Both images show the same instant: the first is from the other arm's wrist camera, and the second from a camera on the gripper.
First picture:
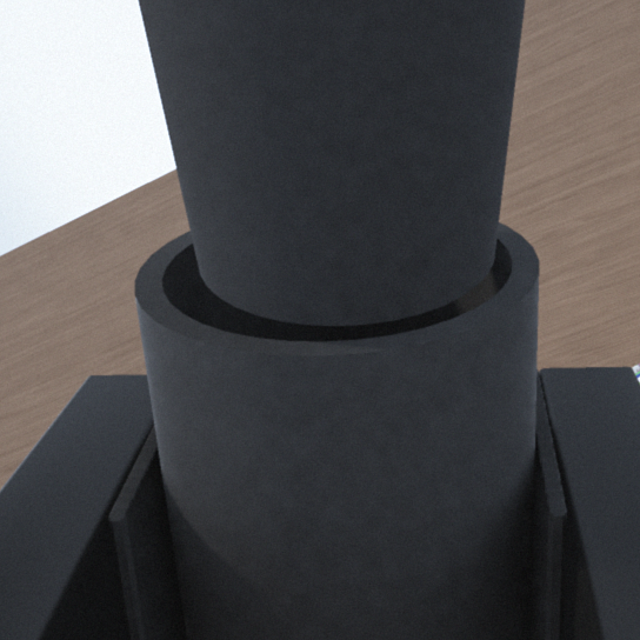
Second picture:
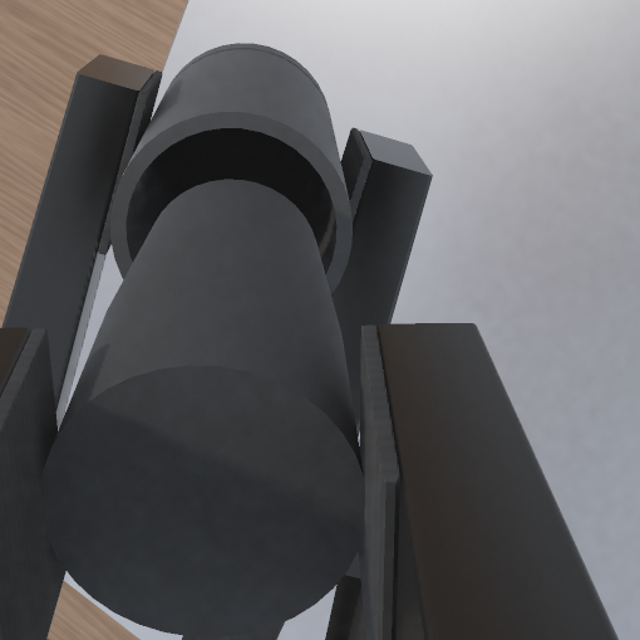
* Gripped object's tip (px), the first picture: [347, 250]
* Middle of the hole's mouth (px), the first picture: [338, 263]
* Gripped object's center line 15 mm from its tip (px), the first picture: [335, 17]
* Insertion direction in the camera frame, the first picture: [0.03, 0.90, 0.43]
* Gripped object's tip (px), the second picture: [232, 260]
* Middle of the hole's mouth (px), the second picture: [231, 231]
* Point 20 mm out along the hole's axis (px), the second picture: [223, 294]
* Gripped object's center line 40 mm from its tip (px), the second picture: [208, 465]
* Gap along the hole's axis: 2.0 mm
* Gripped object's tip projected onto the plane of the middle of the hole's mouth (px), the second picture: [233, 255]
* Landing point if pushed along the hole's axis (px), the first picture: [349, 278]

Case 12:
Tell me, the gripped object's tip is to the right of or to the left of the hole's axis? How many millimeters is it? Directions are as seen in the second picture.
Right, 0.5 mm

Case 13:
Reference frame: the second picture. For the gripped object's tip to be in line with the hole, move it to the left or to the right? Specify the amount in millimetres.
Left, 0.5 mm

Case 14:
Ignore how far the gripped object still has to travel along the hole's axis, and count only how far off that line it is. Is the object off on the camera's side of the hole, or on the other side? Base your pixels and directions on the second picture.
the other side

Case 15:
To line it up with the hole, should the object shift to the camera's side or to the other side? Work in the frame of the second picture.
the camera's side

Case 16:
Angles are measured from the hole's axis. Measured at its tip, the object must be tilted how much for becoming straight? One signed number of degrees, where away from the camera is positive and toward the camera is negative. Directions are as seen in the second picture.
+5.2°

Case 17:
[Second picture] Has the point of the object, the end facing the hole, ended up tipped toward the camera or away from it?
Toward the camera

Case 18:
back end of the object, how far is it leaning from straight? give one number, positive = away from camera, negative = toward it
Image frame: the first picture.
-5.2°

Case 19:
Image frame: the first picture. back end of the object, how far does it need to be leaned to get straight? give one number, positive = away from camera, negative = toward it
+5.2°
